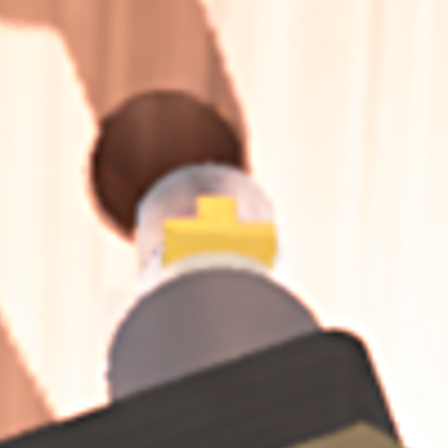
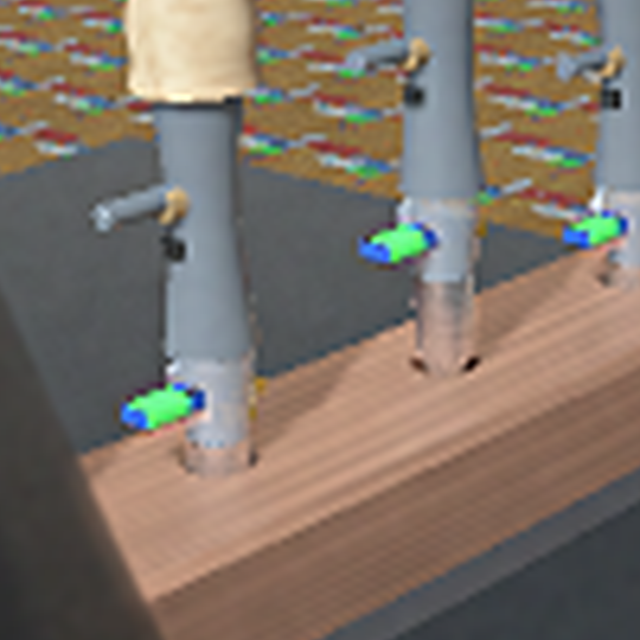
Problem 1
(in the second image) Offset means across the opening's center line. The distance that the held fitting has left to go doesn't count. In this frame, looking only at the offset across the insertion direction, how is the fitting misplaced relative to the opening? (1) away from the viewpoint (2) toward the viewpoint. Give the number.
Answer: 2
